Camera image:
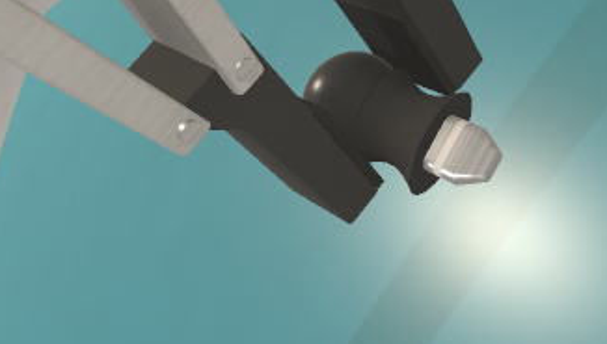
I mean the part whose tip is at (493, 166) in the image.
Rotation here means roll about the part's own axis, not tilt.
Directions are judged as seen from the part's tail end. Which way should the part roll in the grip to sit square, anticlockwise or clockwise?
anticlockwise
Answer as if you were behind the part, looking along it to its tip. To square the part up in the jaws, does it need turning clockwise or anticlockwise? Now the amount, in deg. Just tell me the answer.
anticlockwise, 14°
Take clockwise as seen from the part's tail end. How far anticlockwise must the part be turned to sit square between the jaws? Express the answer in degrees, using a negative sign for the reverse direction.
14
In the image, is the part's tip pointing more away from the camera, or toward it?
toward
